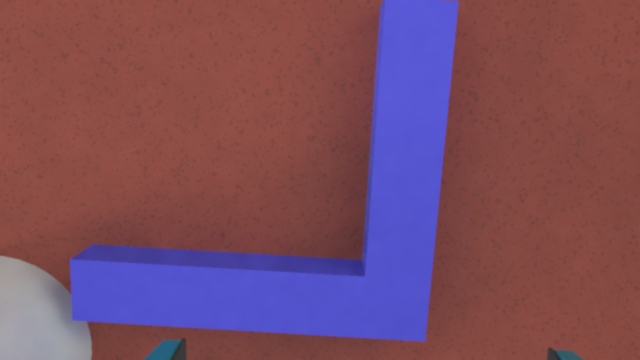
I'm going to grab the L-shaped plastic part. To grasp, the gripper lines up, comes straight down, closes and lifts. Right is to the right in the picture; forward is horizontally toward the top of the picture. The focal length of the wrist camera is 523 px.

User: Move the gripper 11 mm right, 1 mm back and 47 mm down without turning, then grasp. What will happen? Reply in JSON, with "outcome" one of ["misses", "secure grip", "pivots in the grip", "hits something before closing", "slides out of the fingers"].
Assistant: {"outcome": "hits something before closing"}

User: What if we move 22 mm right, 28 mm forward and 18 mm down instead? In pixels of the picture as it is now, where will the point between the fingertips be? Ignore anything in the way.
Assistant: [432, 246]

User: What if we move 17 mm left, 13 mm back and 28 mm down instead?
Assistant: [311, 347]

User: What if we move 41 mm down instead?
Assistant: [358, 297]
